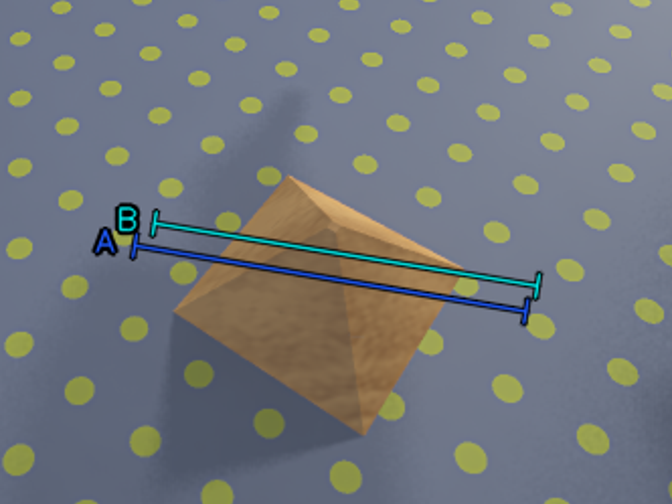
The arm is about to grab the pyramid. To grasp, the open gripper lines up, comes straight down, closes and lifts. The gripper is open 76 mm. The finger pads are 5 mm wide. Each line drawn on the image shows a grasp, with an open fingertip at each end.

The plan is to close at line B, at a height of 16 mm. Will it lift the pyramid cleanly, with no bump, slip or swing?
No
